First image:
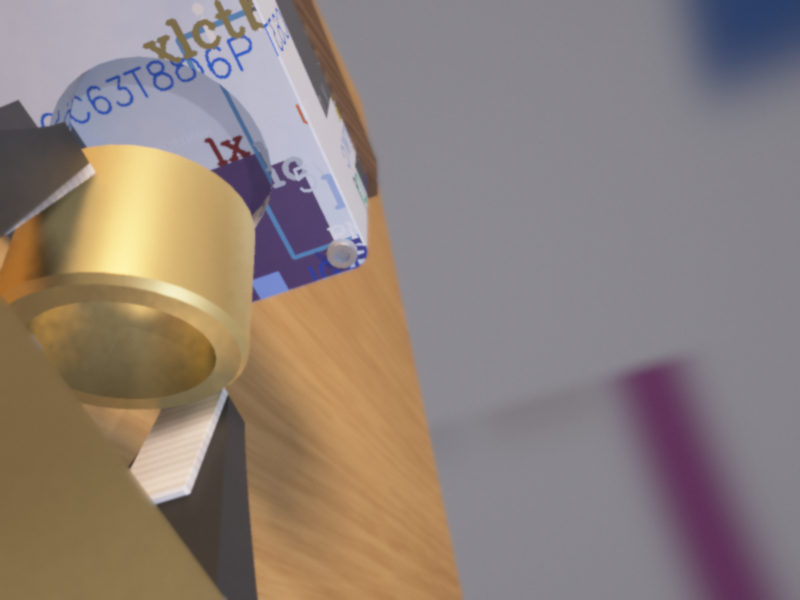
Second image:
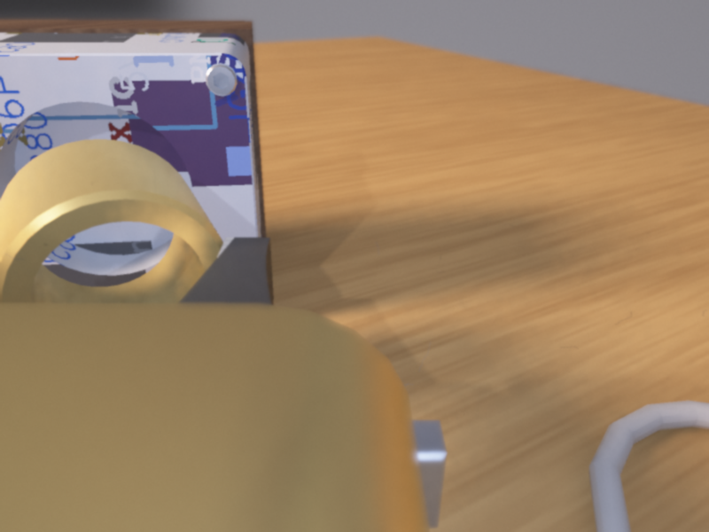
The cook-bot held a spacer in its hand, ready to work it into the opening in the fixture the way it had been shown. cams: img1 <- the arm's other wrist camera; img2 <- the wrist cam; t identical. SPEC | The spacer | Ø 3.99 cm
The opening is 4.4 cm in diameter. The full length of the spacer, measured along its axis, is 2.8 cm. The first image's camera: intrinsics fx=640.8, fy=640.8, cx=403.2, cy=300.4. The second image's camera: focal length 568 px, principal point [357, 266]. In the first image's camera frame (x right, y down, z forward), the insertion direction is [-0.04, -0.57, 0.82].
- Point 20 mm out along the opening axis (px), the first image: [133, 212]
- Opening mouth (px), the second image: [98, 195]
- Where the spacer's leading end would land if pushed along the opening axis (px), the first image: [169, 191]
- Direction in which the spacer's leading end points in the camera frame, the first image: [-0.10, -0.80, 0.59]
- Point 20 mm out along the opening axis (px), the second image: [75, 229]
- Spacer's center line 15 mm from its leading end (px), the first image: [134, 291]
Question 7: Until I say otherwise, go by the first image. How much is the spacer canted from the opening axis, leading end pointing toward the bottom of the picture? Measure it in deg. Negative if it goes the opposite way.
-19
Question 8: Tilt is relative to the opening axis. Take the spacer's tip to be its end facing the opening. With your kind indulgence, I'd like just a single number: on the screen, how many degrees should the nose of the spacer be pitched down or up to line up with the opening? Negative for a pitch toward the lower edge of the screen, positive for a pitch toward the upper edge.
-19°
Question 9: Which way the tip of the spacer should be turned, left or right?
It should be turned to the right.
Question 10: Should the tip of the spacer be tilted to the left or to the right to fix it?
The tip should be tilted to the right.
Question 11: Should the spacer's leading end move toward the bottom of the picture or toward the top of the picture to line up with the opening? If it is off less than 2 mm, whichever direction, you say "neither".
Up
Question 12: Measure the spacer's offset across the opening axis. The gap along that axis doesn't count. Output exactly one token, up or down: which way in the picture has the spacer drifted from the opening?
down
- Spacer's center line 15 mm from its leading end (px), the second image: [114, 261]
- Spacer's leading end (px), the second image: [105, 228]
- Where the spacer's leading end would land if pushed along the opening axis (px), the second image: [121, 200]
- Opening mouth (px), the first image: [163, 168]
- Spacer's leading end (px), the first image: [146, 228]
